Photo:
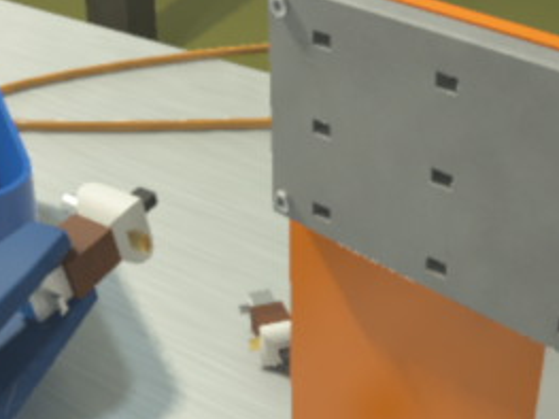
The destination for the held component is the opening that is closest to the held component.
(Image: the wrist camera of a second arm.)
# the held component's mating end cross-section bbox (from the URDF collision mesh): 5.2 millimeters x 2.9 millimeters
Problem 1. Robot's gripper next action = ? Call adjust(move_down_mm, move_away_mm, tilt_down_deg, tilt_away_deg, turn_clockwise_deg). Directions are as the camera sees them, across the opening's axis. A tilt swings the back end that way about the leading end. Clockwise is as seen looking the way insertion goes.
adjust(2.0, -1.5, -15, 0, 1)
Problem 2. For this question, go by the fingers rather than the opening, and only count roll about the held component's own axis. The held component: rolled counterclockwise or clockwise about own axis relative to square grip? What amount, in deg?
Unclear from this view: somewhere between 31 deg clockwise and 4 deg counterclockwise. I'd look again from closer, or from another side.
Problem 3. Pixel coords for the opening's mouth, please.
x=321, y=129
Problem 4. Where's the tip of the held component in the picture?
x=149, y=194
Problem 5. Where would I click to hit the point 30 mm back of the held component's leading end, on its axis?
x=50, y=276
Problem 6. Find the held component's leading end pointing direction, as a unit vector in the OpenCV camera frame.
[0.62, -0.49, 0.61]
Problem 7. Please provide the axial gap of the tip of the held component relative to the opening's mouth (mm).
50 mm
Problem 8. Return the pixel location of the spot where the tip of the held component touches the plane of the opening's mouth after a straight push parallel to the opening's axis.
x=314, y=123
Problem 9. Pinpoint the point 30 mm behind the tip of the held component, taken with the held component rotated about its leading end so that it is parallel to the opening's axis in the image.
x=31, y=243
